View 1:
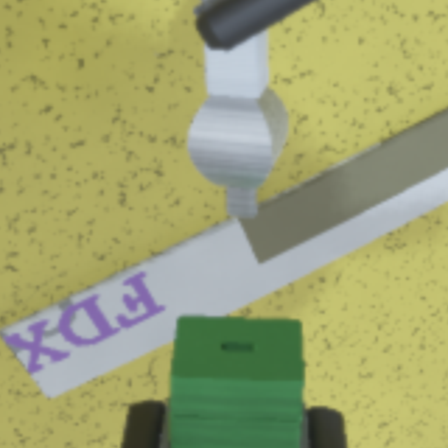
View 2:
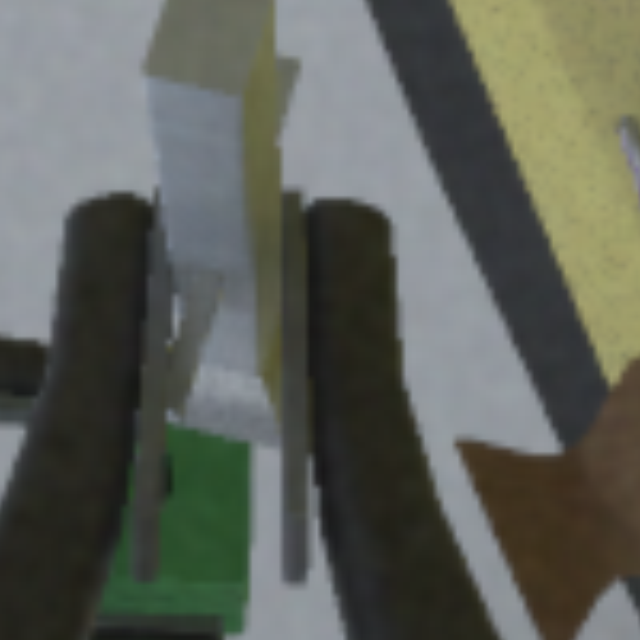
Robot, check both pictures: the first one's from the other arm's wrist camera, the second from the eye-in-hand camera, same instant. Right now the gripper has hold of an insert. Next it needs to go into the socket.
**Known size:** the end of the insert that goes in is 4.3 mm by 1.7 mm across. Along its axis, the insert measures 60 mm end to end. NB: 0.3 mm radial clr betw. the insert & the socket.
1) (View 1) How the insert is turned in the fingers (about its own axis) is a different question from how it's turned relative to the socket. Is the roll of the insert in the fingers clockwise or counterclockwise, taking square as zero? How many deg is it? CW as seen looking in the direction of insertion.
Unclear from this view: somewhere between 34 degrees clockwise and 5 degrees clockwise. I'd look again from closer, or from another side.
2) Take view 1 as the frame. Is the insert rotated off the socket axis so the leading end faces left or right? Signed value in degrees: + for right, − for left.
3
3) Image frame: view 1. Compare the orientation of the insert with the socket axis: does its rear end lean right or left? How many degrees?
Left, 3 degrees
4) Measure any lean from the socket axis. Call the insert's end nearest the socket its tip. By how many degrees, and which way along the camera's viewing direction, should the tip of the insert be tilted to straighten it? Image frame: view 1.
3° toward the camera
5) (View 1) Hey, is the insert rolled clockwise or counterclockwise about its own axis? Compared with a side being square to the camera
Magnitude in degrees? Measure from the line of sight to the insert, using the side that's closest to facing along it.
Unclear from this view: somewhere between 28 degrees clockwise and 10 degrees counterclockwise. A closer look or another angle would help.
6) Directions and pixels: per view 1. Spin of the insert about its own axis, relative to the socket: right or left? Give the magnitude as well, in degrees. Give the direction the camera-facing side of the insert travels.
Unclear from this view: somewhere between 28 degrees left and 1 degree right. I'd look again from closer, or from another side.
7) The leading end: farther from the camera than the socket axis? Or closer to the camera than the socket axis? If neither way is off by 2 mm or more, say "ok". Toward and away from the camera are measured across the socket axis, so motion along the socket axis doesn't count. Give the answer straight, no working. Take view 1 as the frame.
Farther
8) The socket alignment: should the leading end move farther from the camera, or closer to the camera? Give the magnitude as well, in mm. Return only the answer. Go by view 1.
Closer, 6.6 mm
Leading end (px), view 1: (241, 213)
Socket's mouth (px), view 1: (238, 346)
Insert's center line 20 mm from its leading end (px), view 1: (237, 75)
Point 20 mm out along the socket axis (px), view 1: (243, 217)
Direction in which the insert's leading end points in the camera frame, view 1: [0.05, 0.91, 0.41]
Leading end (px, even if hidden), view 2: (243, 414)
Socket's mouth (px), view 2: (158, 475)
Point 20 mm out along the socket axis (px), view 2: (153, 405)
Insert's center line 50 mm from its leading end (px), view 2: (216, 118)
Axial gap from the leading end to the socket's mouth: 17.2 mm
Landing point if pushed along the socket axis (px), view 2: (240, 473)
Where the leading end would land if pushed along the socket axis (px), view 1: (237, 320)
